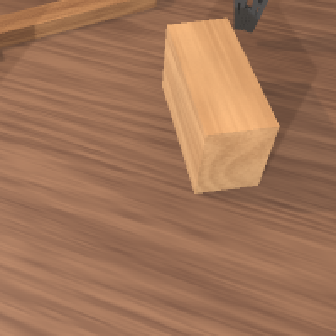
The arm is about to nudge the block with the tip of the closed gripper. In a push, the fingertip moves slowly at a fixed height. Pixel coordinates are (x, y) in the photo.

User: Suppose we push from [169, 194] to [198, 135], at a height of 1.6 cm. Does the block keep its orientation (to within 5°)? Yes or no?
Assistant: No
